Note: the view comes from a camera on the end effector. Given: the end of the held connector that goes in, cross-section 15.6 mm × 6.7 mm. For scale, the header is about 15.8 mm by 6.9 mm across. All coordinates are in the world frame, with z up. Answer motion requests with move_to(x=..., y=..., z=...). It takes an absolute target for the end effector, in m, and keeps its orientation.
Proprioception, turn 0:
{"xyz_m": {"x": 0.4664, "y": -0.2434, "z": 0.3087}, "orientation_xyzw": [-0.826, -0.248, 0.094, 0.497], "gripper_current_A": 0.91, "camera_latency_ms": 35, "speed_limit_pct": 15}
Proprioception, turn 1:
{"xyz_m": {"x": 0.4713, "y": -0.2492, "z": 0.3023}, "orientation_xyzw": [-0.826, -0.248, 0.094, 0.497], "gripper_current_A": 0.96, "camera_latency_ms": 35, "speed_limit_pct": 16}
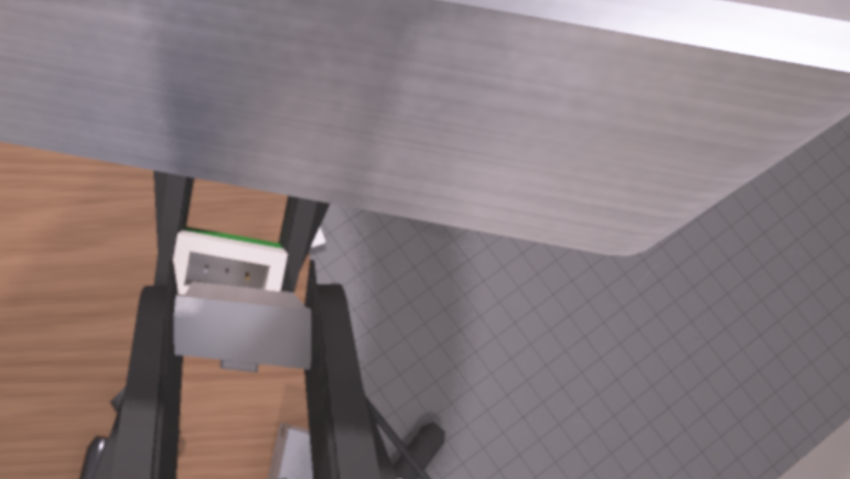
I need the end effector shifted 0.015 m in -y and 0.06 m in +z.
move_to(x=0.4713, y=-0.2642, z=0.3623)
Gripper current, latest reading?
0.96 A
